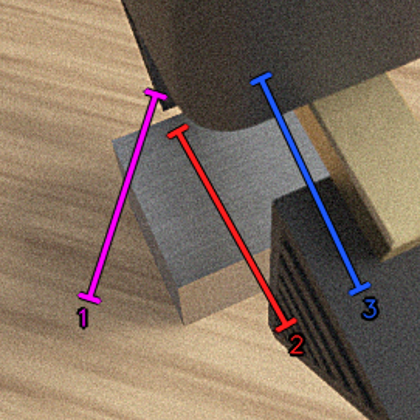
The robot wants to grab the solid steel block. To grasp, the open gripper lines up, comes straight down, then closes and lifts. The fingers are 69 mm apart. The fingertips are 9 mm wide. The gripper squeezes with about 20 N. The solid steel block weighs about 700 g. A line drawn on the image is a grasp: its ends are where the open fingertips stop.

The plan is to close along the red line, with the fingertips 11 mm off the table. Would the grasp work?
Yes
